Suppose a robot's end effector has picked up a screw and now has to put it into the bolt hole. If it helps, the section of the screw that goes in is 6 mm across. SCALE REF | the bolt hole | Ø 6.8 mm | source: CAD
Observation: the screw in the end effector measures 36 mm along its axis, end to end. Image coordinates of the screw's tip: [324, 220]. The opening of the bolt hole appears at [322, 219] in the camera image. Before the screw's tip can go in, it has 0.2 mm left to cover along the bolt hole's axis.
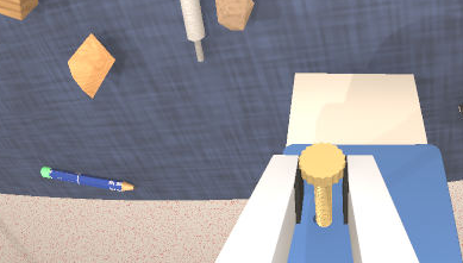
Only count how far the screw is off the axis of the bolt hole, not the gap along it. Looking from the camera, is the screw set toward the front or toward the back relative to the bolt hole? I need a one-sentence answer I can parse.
It is set toward the front.

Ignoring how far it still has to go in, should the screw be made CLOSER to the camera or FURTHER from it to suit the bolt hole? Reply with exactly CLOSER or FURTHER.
FURTHER

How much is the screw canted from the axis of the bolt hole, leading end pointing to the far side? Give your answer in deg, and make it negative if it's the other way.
1

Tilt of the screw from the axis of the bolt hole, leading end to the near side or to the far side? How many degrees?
far side, 1°

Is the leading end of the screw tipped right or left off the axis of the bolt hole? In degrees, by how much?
0°
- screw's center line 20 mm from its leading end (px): [323, 190]
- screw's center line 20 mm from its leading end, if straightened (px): [323, 189]
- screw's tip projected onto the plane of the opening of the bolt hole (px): [324, 220]
